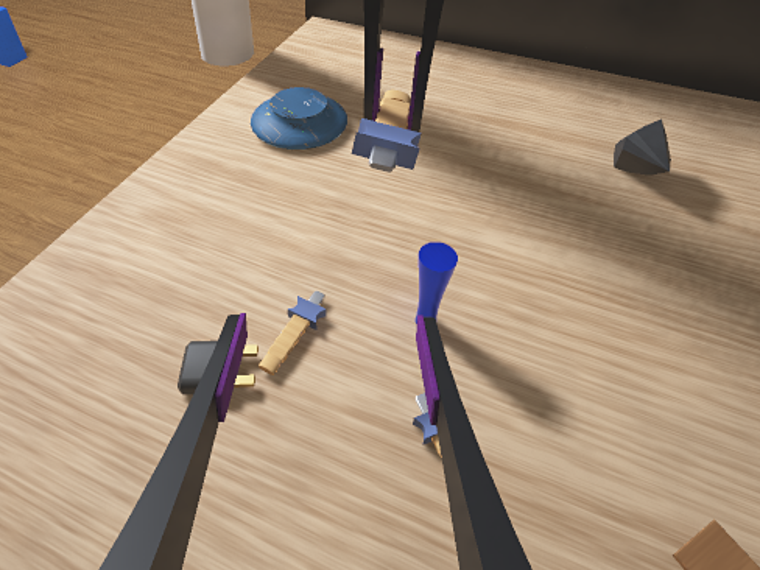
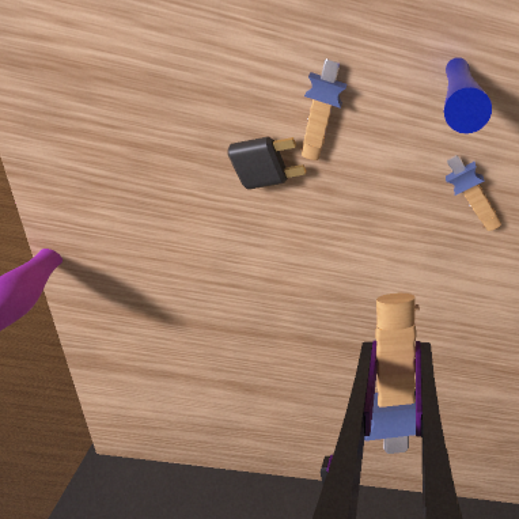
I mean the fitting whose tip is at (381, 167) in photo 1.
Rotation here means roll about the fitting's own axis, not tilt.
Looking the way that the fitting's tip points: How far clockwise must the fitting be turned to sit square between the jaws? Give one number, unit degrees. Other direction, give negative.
9

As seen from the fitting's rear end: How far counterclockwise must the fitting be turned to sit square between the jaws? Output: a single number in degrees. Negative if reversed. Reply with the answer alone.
-9

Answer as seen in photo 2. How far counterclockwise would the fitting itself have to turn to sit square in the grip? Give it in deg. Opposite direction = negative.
-9
